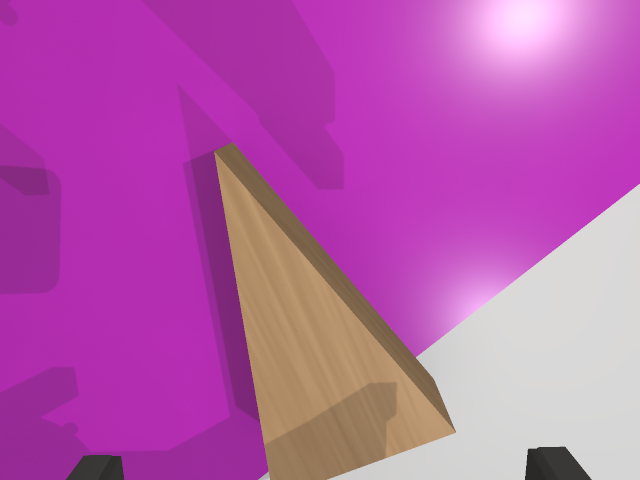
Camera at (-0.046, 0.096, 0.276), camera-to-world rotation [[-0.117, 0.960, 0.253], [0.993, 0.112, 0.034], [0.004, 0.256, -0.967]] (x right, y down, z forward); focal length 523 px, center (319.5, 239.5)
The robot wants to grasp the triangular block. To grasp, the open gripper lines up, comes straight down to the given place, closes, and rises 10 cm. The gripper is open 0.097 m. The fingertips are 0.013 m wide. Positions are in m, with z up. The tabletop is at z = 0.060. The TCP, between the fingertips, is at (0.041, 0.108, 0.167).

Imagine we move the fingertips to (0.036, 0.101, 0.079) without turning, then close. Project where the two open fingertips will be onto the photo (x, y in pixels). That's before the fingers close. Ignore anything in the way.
(185, 313) and (426, 308)

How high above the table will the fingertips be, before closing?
0.019 m

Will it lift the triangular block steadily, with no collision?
Yes.

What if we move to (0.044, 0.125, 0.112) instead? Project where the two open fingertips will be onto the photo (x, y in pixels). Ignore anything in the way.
(230, 379) and (509, 374)
